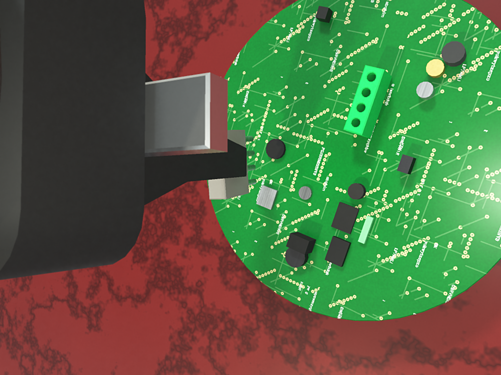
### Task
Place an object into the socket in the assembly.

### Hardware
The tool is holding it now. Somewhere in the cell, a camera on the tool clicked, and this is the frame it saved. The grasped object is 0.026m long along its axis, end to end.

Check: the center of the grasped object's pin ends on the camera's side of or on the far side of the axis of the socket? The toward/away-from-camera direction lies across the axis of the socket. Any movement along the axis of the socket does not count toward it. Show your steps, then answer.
Tip at (252, 160), socket at (363, 99)
Gap along the axis ≈ 2.7 mm
Pushed straight in, it lands at (256, 160)
Its miss has a component of 84.2 px away from the camera
Scale that way ≈ 2.69 px/mm
Offset = 84.2 / 2.69 = 31.3 mm
Final answer: Far side
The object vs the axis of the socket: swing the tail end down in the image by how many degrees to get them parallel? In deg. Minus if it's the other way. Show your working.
Tip at (252, 160)
10 mm back along its center line: (239, 161)
If it were straight, that would be at (238, 158)
The difference has a component of 3.1 px down in the image
At about 2.94 px/mm, that's 3.1 / 2.94 = 1.1 mm
Its tail end leans asin(1.1 / 10) = 6° that way, so its tip points up in the image
Final answer: -6
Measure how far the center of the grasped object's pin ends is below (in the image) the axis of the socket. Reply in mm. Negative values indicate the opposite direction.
29.9
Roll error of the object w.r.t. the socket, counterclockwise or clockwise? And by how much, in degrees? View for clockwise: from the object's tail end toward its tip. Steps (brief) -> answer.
Across its tip, its midline runs from (251, 136) to (254, 183)
Matched to the socket, that would run from (258, 137) to (246, 182)
So it's rolled about 20° counterclockwise
Final answer: Counterclockwise, 20°
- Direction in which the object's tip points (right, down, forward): [0.45, -0.11, 0.88]
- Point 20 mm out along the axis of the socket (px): (344, 88)
